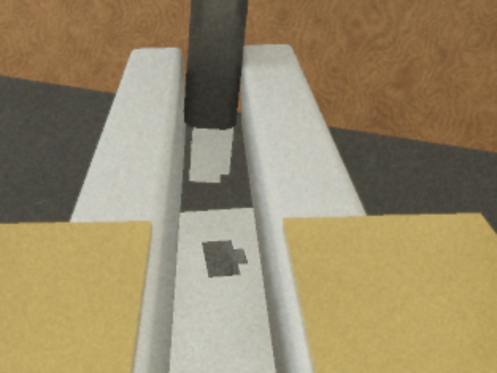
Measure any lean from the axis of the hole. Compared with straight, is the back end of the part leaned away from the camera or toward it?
Toward the camera

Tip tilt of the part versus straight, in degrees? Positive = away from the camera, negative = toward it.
+5.1°

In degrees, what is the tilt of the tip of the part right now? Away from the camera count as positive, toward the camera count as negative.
+5.1°

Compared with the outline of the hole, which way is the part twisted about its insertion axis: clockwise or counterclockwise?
It's twisted clockwise.

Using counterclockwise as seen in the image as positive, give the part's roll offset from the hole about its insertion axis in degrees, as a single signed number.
-7.4

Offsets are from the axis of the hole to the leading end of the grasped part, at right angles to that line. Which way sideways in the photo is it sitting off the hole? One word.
left

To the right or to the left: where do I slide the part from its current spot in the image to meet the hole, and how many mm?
To the right, 4 mm

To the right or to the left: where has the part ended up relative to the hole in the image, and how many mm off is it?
To the left, 4 mm

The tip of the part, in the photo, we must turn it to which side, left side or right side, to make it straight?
right

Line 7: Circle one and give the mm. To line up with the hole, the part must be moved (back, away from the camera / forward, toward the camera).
Forward, toward the camera, 12 mm
